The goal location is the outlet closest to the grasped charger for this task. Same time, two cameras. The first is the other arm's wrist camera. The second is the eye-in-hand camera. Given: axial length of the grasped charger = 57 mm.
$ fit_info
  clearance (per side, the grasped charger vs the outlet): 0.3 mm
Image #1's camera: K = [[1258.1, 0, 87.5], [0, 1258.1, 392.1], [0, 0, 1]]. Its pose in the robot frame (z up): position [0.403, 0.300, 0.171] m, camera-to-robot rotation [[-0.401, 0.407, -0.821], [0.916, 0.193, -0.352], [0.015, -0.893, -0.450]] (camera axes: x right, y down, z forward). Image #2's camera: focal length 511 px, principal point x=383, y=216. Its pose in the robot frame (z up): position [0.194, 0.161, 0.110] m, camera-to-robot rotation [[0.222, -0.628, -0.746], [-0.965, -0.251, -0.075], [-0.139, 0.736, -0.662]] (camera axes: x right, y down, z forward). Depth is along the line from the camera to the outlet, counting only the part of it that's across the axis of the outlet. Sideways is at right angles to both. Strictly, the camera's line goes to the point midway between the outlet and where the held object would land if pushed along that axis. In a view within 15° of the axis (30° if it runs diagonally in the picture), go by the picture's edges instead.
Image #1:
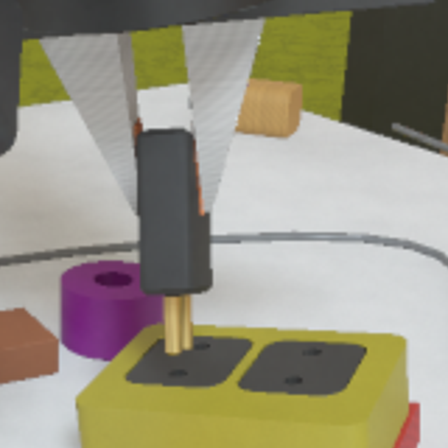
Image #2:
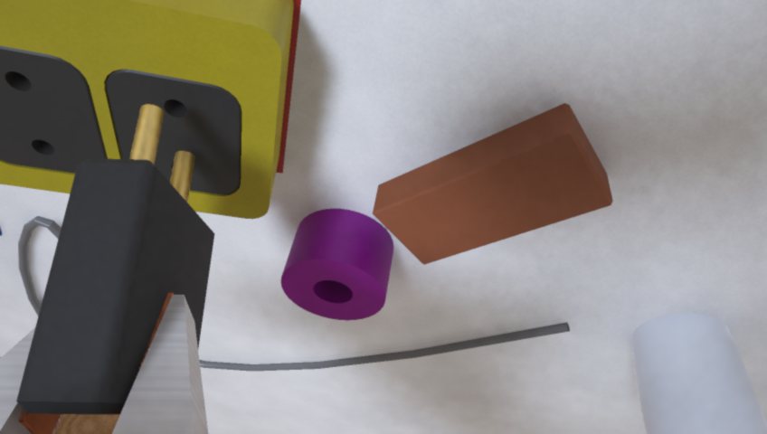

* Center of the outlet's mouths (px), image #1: x=189, y=359
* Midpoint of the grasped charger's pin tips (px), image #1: x=179, y=352
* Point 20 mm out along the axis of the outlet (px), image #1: x=183, y=290
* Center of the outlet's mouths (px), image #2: x=178, y=140
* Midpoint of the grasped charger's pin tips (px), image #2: x=170, y=132
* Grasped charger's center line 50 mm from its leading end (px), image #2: x=125, y=371
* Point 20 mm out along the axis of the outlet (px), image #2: x=153, y=204
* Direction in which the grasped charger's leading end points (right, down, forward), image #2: [0.01, -0.93, 0.36]
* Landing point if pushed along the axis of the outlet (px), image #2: x=176, y=118
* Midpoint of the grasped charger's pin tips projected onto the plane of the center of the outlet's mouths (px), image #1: x=181, y=369
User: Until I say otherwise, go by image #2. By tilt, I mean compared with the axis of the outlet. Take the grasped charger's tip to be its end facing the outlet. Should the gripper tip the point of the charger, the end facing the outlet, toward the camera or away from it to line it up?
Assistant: Away from it
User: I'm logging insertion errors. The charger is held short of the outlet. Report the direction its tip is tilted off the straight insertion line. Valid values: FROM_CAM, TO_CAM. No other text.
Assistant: TO_CAM
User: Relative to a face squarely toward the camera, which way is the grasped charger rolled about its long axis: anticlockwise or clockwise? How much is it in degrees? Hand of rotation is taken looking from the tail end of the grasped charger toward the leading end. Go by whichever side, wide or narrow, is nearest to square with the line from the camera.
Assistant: Anticlockwise, 25°
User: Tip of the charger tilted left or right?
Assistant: Left
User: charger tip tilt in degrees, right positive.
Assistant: -9
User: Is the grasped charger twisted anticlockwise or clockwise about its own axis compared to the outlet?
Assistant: Anticlockwise
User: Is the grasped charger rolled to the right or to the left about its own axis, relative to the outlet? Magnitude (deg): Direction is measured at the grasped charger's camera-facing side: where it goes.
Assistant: Left, 12°
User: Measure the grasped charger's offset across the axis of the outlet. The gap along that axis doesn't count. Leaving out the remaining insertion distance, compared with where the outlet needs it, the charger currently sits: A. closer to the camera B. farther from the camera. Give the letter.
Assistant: A
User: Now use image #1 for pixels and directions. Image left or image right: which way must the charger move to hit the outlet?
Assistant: Image right
